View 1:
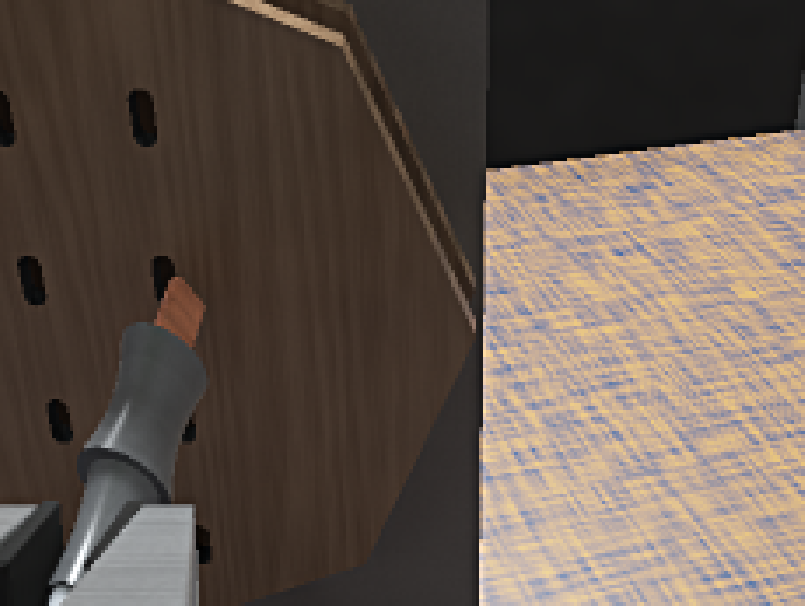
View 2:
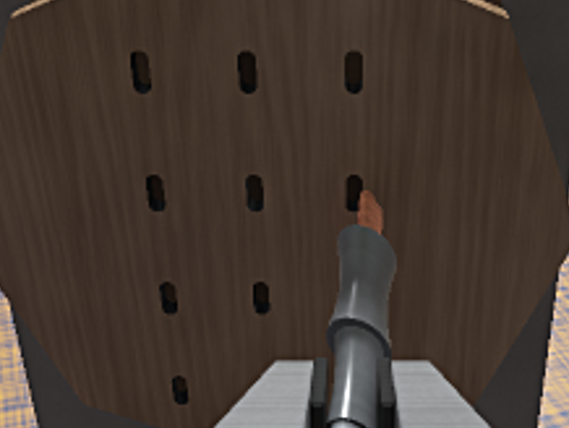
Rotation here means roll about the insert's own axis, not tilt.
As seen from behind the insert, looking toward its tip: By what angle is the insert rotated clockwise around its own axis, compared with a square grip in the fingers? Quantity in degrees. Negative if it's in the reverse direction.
-27
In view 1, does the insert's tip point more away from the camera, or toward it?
Away
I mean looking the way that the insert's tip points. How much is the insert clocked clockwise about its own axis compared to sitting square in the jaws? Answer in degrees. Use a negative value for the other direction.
-27
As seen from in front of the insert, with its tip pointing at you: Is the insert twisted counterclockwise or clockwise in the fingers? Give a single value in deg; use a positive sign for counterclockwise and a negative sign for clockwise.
-27
